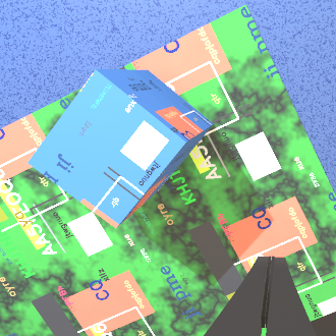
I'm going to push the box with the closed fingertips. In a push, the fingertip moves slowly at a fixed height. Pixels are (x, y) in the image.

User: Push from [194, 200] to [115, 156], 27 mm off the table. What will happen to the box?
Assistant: It slides, and turns clockwise by about 50° (seen from above).
